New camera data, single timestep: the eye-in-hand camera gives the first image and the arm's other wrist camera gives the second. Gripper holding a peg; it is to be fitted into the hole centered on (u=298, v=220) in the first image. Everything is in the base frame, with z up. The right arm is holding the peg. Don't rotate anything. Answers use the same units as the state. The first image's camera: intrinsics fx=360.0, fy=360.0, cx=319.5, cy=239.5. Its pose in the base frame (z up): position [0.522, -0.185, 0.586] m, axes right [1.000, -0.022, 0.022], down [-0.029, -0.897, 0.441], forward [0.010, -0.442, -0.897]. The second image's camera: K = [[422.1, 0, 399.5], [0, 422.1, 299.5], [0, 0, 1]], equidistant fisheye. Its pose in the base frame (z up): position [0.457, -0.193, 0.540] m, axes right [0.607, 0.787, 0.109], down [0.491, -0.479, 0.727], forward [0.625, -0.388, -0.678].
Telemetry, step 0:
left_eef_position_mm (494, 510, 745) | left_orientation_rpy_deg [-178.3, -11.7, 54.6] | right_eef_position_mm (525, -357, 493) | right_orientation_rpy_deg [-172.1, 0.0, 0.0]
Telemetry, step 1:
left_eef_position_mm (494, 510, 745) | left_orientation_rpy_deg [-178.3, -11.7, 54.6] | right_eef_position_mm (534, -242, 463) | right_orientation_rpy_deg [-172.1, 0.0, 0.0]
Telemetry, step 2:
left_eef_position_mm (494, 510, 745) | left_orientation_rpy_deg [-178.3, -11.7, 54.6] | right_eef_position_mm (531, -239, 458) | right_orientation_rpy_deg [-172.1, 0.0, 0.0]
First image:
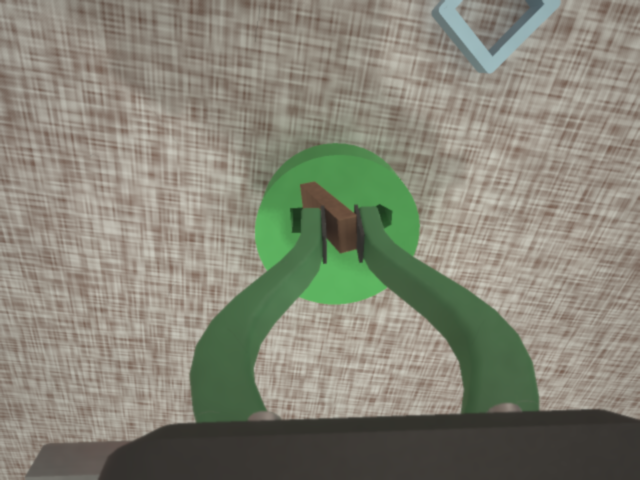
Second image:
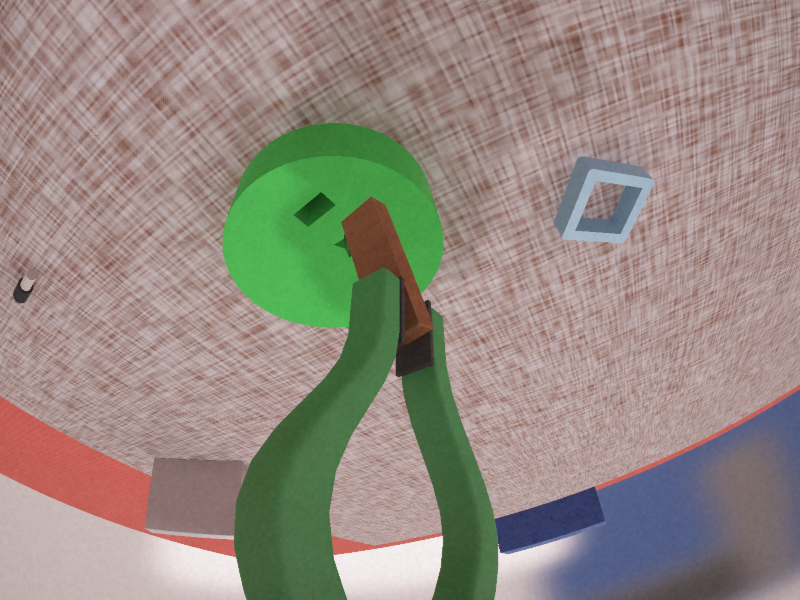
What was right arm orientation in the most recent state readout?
[-172.1, 0.0, 0.0]
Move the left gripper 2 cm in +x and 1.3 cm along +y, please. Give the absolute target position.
(514, 523, 745)
